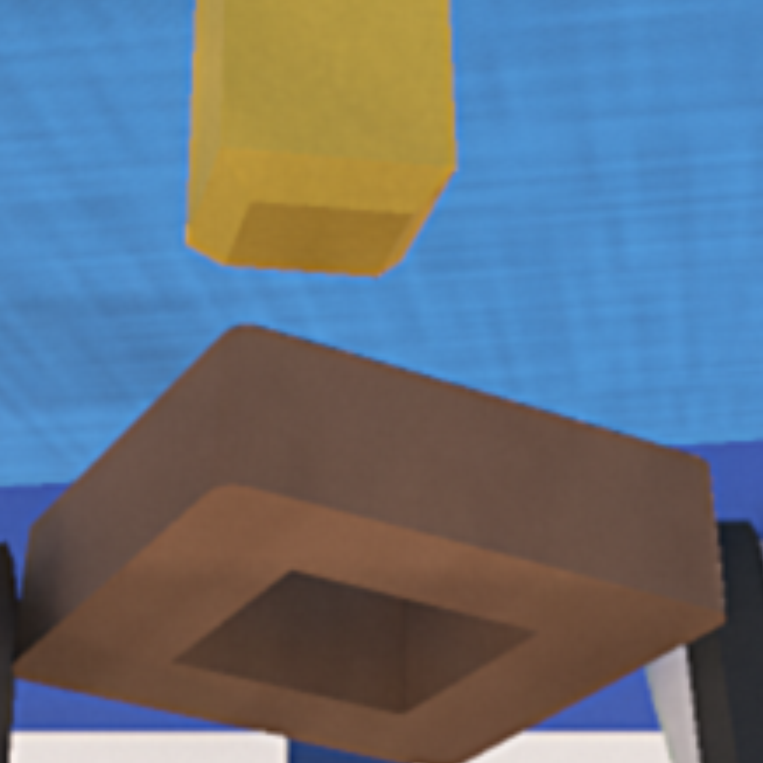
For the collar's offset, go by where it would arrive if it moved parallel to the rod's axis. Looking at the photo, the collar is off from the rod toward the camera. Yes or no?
No

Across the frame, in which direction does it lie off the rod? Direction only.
right

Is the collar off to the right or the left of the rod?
It's off to the right.

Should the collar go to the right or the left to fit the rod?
It should go to the left.

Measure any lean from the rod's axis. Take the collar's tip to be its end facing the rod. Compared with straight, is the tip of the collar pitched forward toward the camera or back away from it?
The tip is pitched back away from the camera.

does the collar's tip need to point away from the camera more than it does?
no

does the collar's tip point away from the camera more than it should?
yes

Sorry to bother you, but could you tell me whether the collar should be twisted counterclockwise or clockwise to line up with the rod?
Counterclockwise

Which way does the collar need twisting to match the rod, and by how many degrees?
Counterclockwise, 15.9°

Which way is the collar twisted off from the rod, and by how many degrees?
Clockwise, 15.9°

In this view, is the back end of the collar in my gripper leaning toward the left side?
Yes

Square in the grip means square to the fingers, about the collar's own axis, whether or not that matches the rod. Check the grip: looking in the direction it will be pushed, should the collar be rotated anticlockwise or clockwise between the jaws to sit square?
It should be rotated anticlockwise between the jaws.
